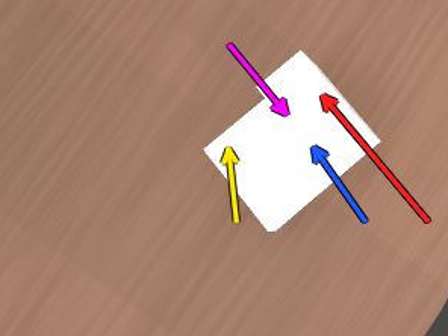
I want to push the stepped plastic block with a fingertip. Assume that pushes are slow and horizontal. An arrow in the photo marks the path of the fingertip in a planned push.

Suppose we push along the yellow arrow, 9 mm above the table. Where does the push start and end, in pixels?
From [236, 221] to [228, 149]

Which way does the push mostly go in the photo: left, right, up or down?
up

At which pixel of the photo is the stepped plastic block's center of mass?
[303, 133]

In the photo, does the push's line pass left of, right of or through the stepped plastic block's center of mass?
Left of it

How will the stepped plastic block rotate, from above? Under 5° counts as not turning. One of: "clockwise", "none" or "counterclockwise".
clockwise
